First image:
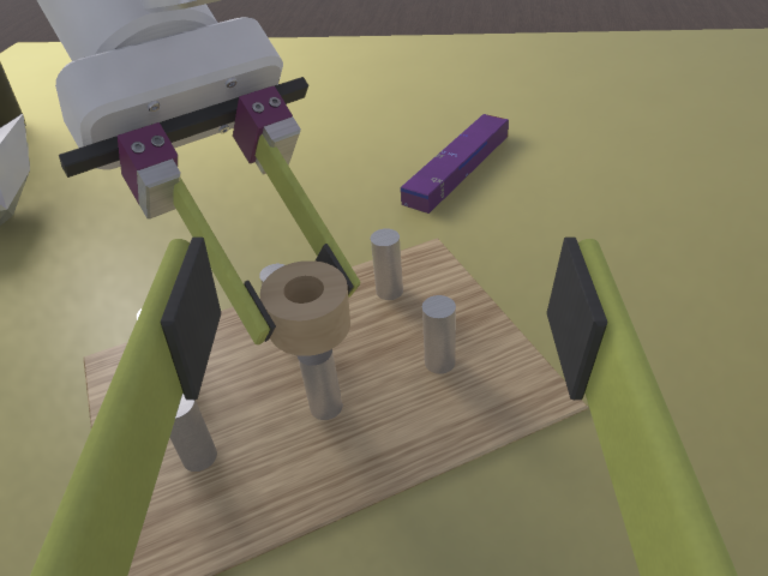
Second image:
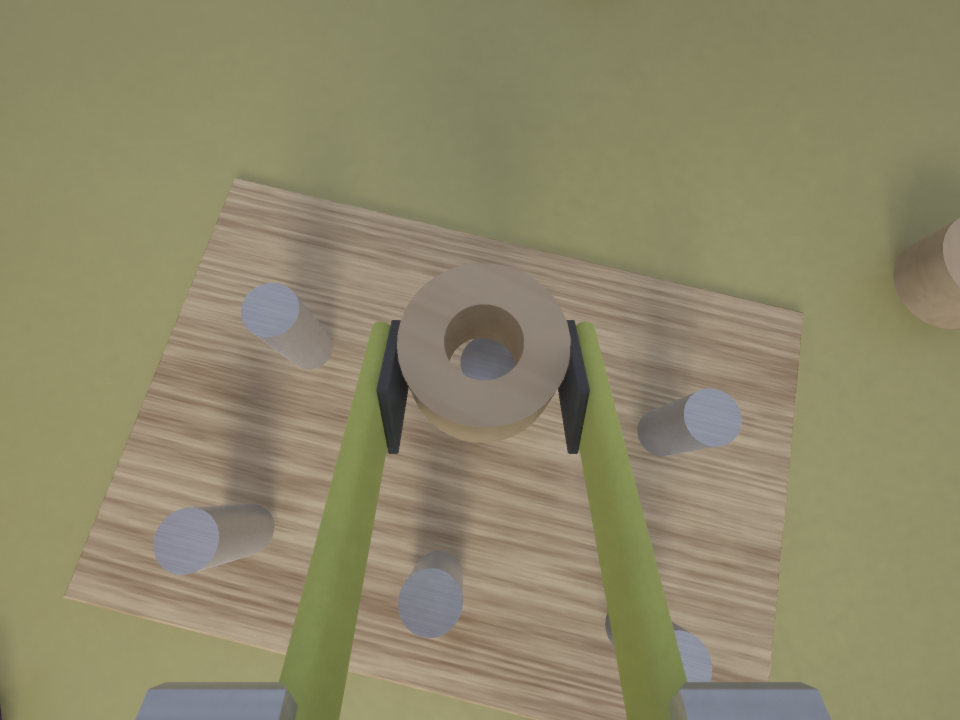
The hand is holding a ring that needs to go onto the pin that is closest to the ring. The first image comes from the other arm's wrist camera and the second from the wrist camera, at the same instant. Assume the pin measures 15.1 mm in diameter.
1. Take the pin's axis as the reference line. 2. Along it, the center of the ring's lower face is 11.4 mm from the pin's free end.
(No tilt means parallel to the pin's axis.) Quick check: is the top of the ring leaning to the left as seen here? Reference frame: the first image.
No.
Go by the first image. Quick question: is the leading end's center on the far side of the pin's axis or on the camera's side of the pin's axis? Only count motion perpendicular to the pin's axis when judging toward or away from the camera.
far side
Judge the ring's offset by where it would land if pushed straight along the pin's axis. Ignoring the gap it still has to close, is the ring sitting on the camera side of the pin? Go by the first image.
No
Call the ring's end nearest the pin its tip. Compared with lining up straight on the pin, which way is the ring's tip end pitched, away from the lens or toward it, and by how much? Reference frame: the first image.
Away from the lens, 2.4°
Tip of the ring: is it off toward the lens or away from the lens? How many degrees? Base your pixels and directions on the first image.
Away from the lens, 2.4°
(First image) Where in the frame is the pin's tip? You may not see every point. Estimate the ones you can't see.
(314, 352)
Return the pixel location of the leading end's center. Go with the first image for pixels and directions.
(309, 324)
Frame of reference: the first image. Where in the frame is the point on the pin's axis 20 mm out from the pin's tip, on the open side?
(307, 318)
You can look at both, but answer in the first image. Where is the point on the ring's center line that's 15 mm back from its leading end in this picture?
(305, 299)
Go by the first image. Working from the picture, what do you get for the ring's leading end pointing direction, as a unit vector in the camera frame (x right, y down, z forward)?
[0.03, 0.73, 0.68]
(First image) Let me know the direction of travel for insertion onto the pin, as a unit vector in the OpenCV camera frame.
[0.07, 0.75, 0.66]
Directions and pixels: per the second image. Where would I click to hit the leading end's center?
(482, 369)
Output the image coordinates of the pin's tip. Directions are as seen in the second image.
(489, 362)
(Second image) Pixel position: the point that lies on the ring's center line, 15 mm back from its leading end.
(483, 350)
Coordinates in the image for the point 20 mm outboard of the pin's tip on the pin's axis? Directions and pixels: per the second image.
(493, 341)
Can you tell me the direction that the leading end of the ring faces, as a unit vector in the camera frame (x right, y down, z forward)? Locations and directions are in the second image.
[-0.02, 0.29, 0.96]
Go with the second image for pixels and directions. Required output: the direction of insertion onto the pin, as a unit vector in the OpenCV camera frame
[-0.04, 0.24, 0.97]
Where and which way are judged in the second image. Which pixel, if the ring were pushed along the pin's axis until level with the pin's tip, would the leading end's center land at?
(480, 379)
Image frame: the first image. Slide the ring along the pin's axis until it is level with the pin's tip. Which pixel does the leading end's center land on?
(313, 343)
